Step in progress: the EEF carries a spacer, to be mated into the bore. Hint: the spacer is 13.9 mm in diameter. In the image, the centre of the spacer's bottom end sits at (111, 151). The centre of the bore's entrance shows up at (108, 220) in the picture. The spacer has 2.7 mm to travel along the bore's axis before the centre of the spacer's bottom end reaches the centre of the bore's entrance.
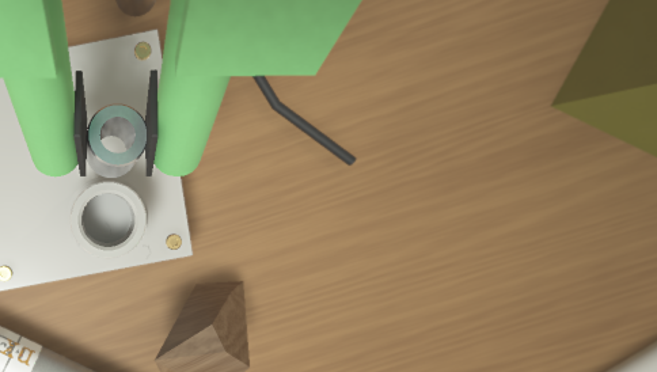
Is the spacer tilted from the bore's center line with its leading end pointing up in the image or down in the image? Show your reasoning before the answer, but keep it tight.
Leading end at (111, 151)
10 mm back along its center line: (114, 143)
If it were straight, that would be at (112, 147)
The difference has a component of 3.5 px up in the image
At about 4.25 px/mm, that's 3.5 / 4.25 = 0.8 mm
Its back end leans asin(0.8 / 10) = 5° that way, so its leading end points down in the image
Answer: down
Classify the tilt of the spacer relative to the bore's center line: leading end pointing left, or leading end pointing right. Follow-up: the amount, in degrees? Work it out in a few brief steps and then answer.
Leading end at (111, 151)
10 mm back along its center line: (114, 143)
If it were straight, that would be at (112, 147)
The difference has a component of 1.8 px right
At about 4.12 px/mm, that's 1.8 / 4.12 = 0.4 mm
Its back end leans asin(0.4 / 10) = 2° that way, so its leading end points left
Answer: left, 2°
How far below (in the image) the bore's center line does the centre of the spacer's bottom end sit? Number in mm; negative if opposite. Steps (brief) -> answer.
Leading end at (111, 151), bore at (108, 220)
Gap along the axis ≈ 2.7 mm
Pushed straight in, it lands at (111, 152)
Its miss has a component of 67.9 px up in the image
Scale that way ≈ 3.74 px/mm
Offset = 67.9 / 3.74 = 18.2 mm
Answer: -18.2
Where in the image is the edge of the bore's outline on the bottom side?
(108, 247)
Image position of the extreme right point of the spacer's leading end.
(137, 151)
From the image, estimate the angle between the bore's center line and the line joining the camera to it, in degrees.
3°
